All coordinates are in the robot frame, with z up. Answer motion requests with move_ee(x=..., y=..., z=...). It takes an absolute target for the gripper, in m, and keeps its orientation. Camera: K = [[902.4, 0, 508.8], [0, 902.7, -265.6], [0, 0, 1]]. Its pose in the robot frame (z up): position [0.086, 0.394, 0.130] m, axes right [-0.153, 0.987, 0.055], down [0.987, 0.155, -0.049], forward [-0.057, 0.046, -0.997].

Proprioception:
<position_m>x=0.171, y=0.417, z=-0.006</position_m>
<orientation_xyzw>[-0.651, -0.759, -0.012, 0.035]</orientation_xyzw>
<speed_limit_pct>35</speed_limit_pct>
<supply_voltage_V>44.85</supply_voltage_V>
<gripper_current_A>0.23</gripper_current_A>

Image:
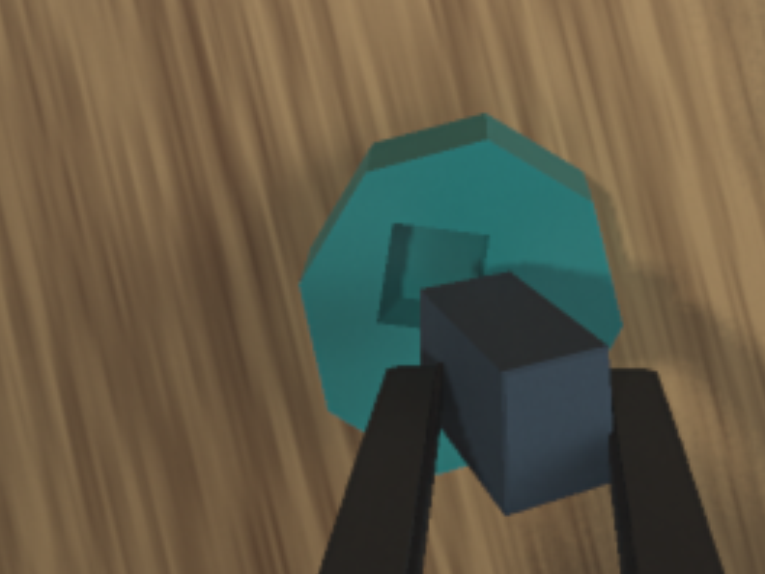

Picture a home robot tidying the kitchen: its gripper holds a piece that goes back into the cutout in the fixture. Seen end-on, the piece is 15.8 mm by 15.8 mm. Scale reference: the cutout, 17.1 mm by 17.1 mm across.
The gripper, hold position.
move_ee(x=0.171, y=0.417, z=-0.006)
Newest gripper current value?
0.23 A
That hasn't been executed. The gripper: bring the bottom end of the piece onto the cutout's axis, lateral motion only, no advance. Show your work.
Now at x=0.171, y=0.417, z=-0.006
Move by x=-0.001, y=-0.006, z=0.000
x: 0.171 - 0.001 = 0.170
y: 0.417 - 0.006 = 0.411
z: -0.006 + 0.000 = -0.006
Answer: move_ee(x=0.170, y=0.411, z=-0.006)
